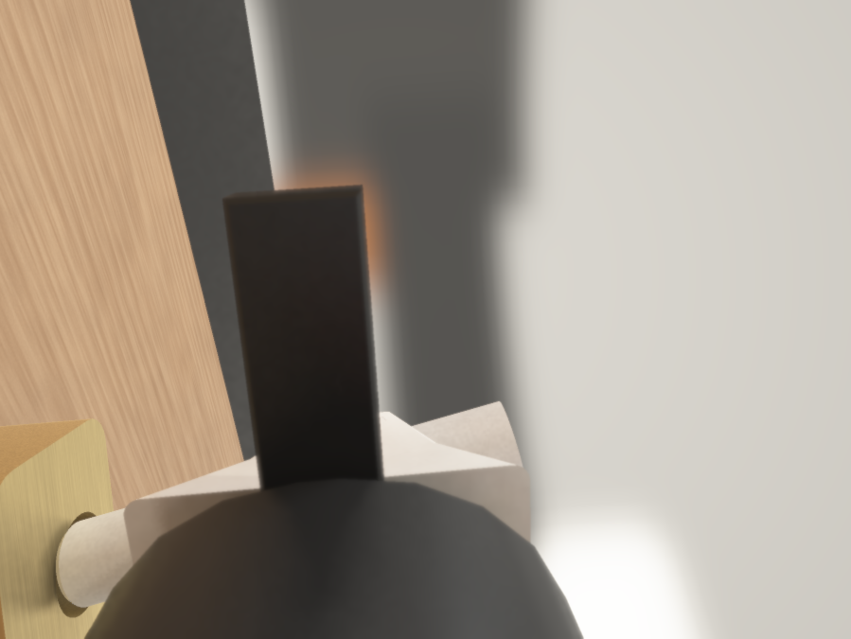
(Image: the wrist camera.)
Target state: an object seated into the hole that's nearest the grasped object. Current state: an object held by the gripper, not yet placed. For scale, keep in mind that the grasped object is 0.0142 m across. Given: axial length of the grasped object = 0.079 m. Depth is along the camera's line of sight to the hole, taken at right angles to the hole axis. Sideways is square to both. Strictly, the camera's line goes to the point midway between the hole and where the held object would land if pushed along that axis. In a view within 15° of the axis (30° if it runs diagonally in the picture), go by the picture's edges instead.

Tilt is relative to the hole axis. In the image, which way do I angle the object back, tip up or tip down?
Tip up
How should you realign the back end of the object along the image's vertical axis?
Tilt it down
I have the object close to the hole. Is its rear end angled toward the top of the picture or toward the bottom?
Top
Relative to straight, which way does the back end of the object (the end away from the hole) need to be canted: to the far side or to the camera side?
Far side
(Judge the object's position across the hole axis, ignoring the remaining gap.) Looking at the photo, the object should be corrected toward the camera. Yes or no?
No
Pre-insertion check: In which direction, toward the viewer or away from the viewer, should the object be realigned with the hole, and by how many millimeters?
Away from the viewer, 4.0 mm
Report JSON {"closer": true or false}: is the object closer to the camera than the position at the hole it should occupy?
{"closer": true}
